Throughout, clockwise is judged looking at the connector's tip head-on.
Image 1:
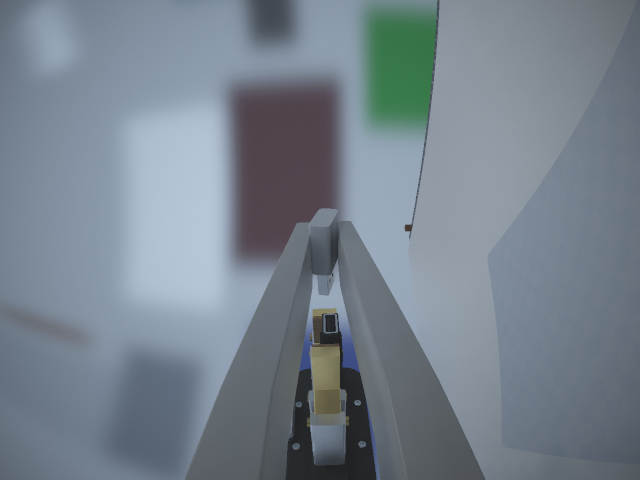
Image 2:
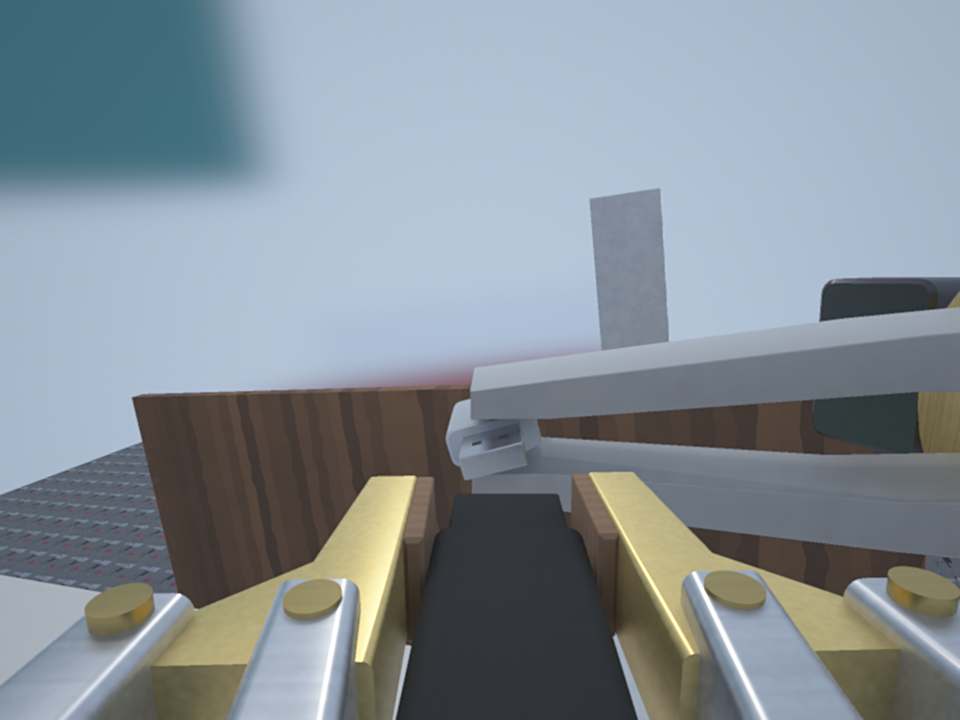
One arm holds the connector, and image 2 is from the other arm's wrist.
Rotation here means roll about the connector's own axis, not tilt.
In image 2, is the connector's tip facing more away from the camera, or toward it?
Toward

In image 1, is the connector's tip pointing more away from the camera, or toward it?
Away

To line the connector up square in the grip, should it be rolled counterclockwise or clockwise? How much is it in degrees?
Clockwise, 15°
